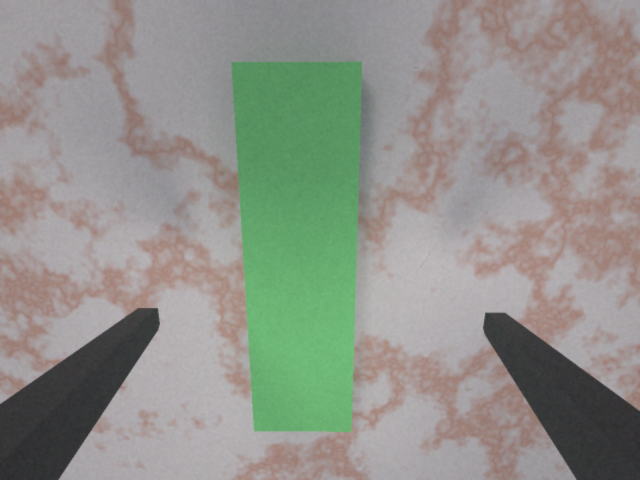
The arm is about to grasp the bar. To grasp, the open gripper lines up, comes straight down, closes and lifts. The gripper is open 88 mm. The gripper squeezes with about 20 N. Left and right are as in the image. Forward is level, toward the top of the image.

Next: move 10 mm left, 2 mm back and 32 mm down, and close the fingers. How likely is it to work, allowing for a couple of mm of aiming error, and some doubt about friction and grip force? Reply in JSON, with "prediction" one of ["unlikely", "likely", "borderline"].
{"prediction": "borderline"}

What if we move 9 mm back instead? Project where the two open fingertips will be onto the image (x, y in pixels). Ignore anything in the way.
(162, 344) and (480, 348)

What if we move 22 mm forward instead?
(148, 238) and (494, 242)

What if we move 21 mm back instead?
(167, 382) and (474, 386)

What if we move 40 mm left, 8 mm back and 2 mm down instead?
(23, 335) and (334, 339)

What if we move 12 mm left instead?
(116, 316) and (440, 320)

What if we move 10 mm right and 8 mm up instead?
(186, 332) and (537, 336)
